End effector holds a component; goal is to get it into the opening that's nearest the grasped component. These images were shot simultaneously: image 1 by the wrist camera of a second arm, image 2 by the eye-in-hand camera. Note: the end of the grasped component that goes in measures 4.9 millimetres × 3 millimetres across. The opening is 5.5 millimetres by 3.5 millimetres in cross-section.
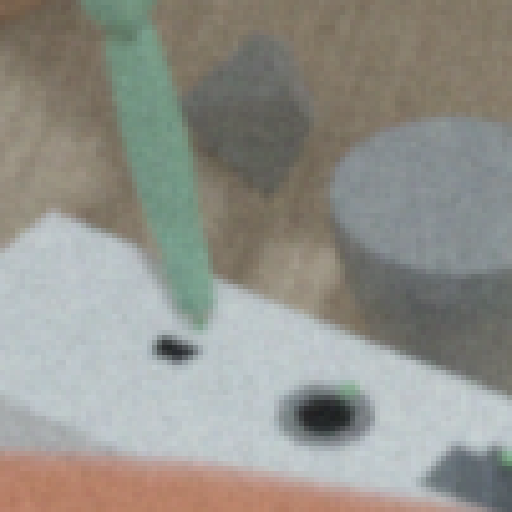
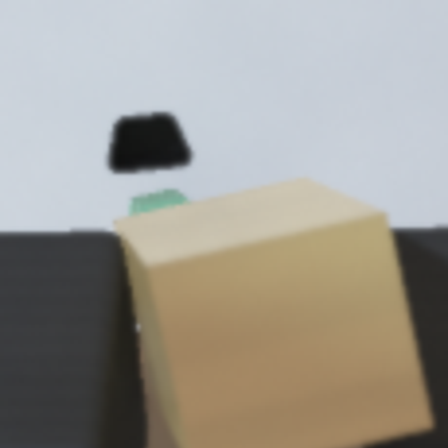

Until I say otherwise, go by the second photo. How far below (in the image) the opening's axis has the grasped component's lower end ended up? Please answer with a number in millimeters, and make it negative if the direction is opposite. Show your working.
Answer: Tip at (157, 214), opening at (147, 142)
Gap along the axis ≈ 3.1 mm
Pushed straight in, it lands at (158, 206)
Its miss has a component of 63.6 px down in the image
Scale that way ≈ 14.56 px/mm
Offset = 63.6 / 14.56 = 4.4 mm
Final answer: 4.4

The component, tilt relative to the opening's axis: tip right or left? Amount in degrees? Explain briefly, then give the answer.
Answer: Tip at (157, 214)
50 mm back along its center line: (220, 276)
If it were straight, that would be at (140, 387)
The difference has a component of 81.8 px right
At about 20.2 px/mm, that's 81.8 / 20.2 = 4.0 mm
Its tail end leans asin(4.0 / 50) = 5° that way, so its tip points left
Final answer: 5 degrees left

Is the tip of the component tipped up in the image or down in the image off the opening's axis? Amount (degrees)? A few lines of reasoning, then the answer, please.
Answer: Tip at (157, 214)
50 mm back along its center line: (220, 276)
If it were straight, that would be at (140, 387)
The difference has a component of 107.4 px up in the image
At about 19.57 px/mm, that's 107.4 / 19.57 = 5.5 mm
Its tail end leans asin(5.5 / 50) = 6° that way, so its tip points down in the image
Final answer: 6 degrees down
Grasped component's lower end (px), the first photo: (194, 306)
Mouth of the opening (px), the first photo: (173, 349)
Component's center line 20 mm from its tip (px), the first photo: (160, 163)
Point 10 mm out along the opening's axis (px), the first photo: (169, 278)
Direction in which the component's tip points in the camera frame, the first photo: [0.18, 0.71, 0.68]
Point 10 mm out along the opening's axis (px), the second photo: (144, 165)
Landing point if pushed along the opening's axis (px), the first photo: (195, 327)
